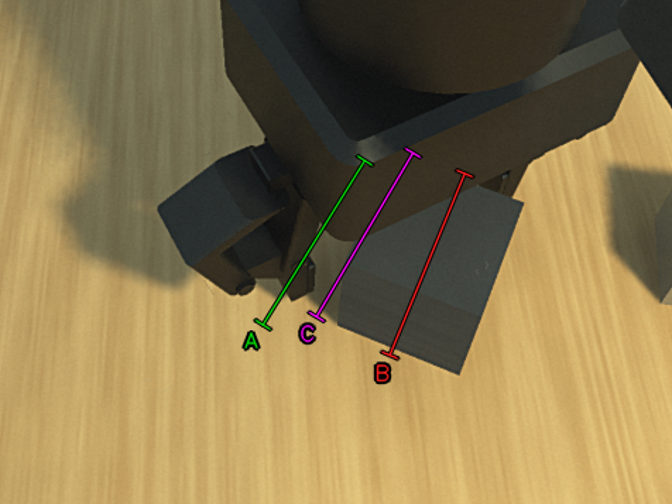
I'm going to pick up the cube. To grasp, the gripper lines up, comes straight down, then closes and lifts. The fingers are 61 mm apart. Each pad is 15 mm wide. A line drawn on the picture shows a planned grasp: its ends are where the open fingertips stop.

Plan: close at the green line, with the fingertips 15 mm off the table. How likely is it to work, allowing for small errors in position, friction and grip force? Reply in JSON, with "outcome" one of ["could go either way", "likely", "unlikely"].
{"outcome": "unlikely"}
